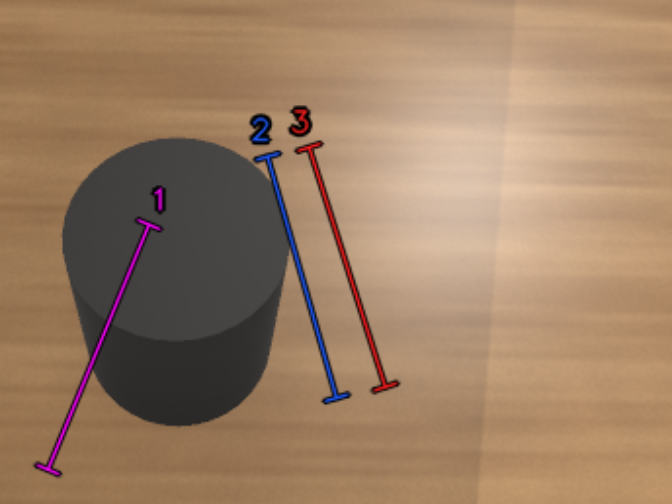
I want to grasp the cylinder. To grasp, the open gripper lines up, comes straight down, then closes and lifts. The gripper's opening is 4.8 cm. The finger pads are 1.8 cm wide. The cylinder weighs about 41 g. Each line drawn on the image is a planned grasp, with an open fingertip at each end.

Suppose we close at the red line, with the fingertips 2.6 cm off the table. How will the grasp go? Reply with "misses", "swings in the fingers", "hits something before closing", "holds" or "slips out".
misses
